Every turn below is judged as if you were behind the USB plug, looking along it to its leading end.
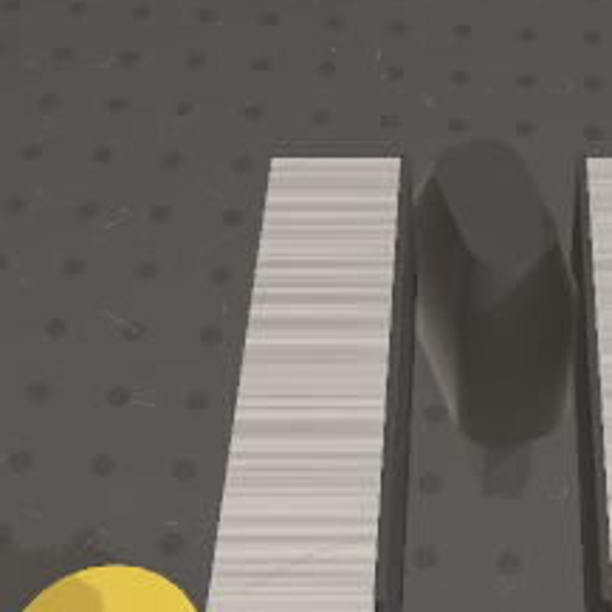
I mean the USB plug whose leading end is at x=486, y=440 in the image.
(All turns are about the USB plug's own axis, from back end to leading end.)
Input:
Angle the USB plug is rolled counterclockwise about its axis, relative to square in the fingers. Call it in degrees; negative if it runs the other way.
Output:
+19
